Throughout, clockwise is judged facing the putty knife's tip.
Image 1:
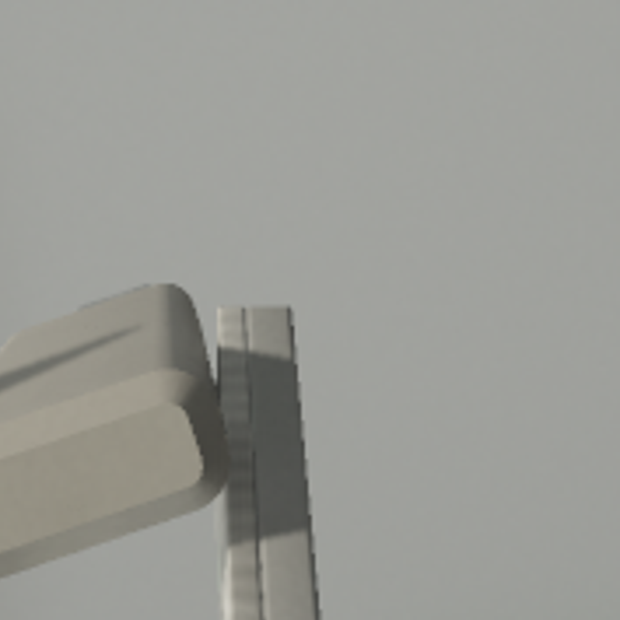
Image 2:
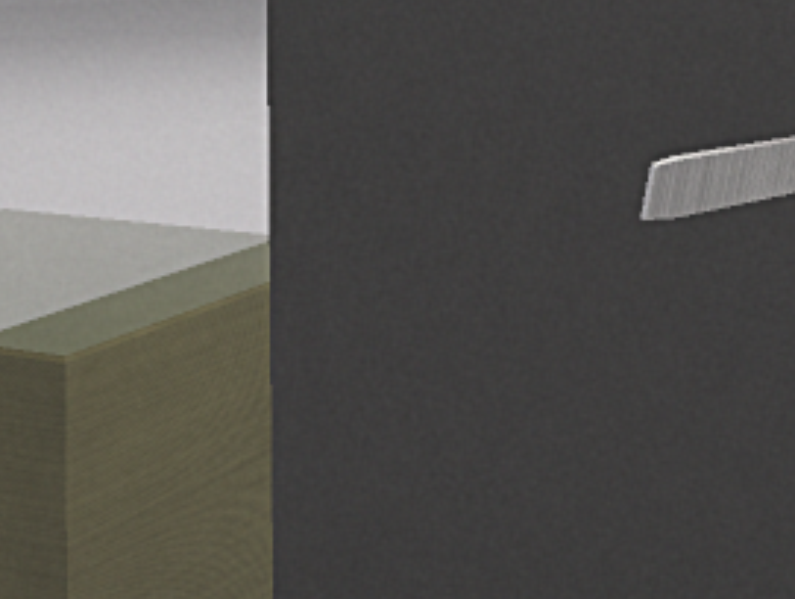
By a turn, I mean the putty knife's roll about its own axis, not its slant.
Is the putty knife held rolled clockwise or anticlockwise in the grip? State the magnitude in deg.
clockwise, 18°
